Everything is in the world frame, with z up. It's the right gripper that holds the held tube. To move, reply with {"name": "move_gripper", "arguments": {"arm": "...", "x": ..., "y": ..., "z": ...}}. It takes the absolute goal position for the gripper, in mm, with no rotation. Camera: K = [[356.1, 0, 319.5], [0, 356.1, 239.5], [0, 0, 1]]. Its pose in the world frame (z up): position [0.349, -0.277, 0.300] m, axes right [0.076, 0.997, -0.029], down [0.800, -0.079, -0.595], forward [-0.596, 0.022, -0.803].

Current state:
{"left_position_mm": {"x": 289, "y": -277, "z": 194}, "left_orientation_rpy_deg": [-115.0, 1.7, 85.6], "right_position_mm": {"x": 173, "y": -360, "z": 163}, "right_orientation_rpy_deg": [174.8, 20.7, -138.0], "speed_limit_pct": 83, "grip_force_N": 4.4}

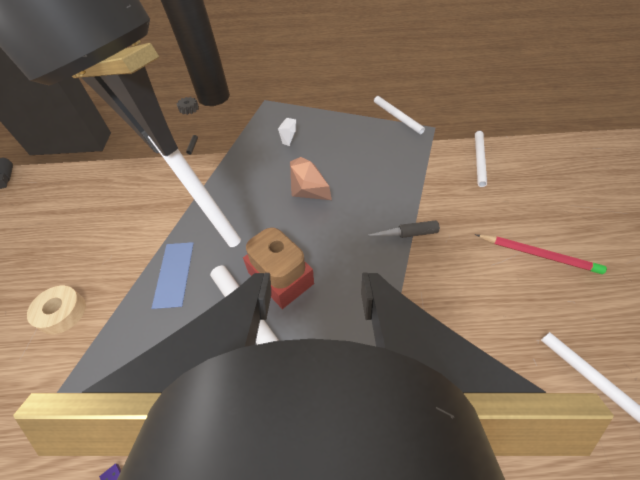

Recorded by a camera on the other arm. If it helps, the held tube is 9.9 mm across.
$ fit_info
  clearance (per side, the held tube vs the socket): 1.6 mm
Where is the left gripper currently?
{"x": 289, "y": -277, "z": 194}
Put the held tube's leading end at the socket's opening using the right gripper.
{"name": "move_gripper", "arguments": {"arm": "right", "x": 150, "y": -334, "z": 123}}
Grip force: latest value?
4.4 N
